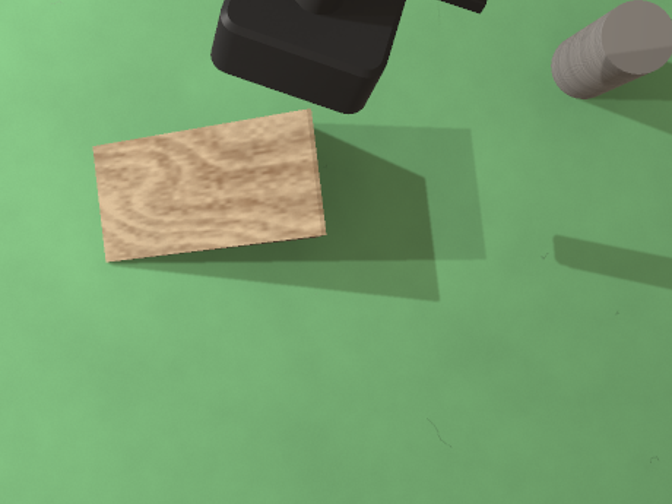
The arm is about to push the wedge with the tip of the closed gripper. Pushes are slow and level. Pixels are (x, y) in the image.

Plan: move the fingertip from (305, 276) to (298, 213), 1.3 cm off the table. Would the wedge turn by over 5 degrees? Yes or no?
Yes
